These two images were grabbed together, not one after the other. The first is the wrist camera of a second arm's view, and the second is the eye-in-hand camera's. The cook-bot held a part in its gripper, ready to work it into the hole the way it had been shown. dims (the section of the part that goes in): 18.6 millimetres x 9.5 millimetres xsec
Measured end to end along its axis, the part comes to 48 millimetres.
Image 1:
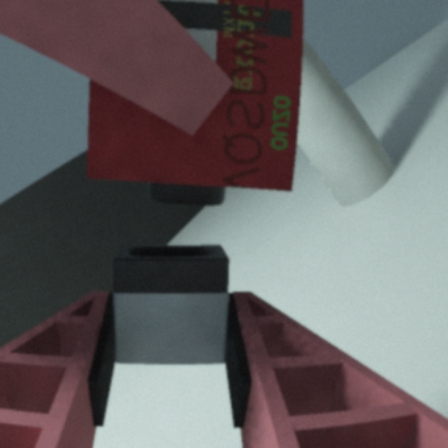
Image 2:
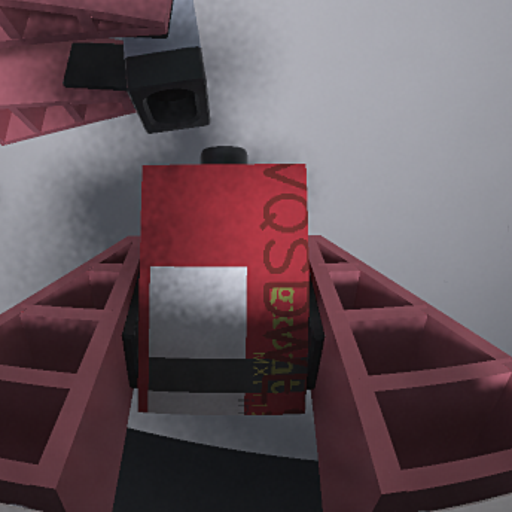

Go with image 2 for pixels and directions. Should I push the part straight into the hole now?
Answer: No. Swing the part's back end 8° right and 5° to the near side, pivoting on its leading end. Move the part 9.3 mm left and 3.7 mm to the near side. Then slide it straight in.
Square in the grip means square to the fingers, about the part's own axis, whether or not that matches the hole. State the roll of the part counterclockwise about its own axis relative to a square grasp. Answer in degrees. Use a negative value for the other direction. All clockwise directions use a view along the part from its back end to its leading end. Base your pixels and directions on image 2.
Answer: 0
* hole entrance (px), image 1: [171, 251]
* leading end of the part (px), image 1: [186, 200]
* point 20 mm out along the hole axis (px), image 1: [169, 159]
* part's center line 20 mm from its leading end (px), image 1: [191, 115]
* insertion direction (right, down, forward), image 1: [0.02, 0.99, 0.11]
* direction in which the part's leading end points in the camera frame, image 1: [-0.04, 0.97, 0.25]
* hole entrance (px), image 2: [173, 110]
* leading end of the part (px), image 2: [224, 156]
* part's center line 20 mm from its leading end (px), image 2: [224, 252]
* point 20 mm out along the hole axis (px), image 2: [184, 202]
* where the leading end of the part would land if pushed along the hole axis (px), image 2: [216, 110]
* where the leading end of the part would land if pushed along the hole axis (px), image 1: [186, 243]
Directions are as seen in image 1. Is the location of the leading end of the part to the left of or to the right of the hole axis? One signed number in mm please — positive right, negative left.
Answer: 3.6
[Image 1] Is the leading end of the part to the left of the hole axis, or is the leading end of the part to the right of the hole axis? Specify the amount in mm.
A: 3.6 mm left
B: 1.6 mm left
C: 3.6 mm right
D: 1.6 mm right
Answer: C
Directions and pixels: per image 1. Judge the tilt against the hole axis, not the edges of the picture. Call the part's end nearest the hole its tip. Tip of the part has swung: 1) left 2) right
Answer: 1
